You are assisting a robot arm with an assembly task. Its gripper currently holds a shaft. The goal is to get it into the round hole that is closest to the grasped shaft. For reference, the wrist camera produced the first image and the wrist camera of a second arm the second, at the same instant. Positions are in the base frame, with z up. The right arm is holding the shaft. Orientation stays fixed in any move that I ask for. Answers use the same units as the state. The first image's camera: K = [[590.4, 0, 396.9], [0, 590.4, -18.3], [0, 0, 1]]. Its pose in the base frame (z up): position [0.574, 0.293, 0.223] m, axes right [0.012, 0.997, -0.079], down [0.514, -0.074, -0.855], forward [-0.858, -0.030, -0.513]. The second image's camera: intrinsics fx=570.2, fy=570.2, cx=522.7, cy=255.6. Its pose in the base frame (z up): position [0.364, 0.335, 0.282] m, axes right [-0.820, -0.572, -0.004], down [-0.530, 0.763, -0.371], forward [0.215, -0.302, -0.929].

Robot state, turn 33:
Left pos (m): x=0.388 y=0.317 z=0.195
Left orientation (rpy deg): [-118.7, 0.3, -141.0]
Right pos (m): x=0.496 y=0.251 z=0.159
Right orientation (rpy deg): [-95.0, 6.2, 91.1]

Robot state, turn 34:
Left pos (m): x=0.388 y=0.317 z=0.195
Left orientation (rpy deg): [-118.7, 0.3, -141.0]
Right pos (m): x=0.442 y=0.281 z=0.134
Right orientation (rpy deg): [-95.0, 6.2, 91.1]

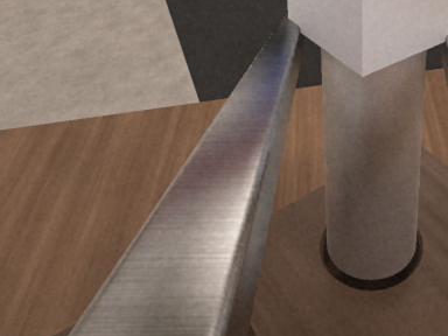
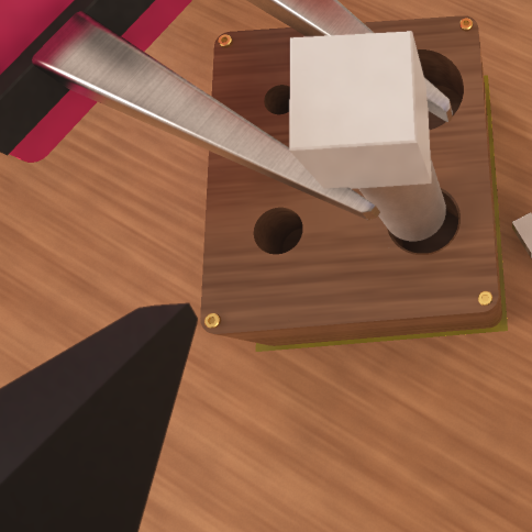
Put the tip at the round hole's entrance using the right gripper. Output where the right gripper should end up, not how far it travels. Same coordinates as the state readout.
x=0.439 y=0.280 z=0.128

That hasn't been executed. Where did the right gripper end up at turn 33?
x=0.496 y=0.251 z=0.159

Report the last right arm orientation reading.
[-95.0, 6.2, 91.1]

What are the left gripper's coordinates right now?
x=0.388 y=0.317 z=0.195
